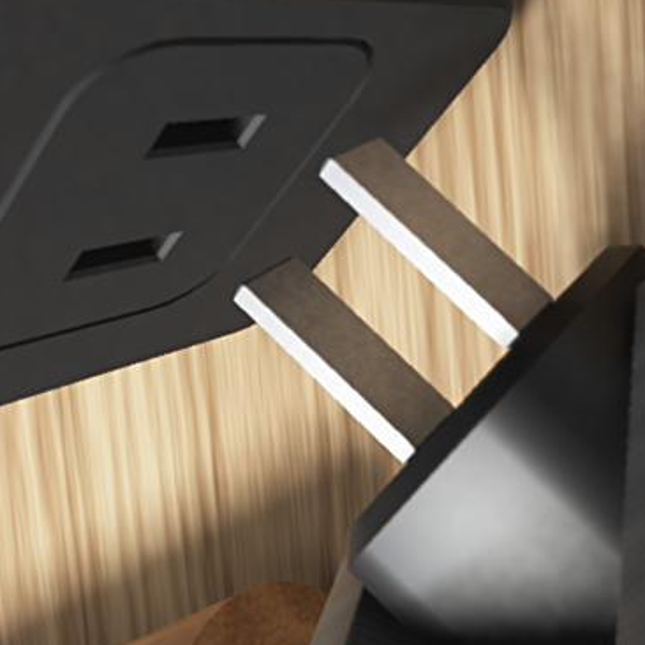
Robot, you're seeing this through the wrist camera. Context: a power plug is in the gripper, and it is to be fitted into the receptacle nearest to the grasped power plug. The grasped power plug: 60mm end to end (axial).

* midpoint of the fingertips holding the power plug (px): [549, 418]
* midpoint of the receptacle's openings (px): [164, 198]
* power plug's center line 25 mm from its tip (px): [563, 460]
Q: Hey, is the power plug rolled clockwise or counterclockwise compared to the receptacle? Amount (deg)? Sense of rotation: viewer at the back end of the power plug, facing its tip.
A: 0 degrees
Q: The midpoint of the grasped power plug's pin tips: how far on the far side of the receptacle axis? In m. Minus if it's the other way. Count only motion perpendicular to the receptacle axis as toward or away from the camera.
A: +0.0018
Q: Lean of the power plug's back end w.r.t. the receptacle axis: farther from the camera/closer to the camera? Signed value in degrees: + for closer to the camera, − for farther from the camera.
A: -7
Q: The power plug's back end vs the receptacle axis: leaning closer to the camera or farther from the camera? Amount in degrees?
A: farther, 7 degrees
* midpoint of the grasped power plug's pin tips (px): [303, 215]
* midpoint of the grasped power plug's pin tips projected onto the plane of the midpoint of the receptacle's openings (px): [258, 152]
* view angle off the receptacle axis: 64 degrees
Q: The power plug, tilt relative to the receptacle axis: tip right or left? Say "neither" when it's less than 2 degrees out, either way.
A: left
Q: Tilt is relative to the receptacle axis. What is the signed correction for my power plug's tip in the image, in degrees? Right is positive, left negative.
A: 11°
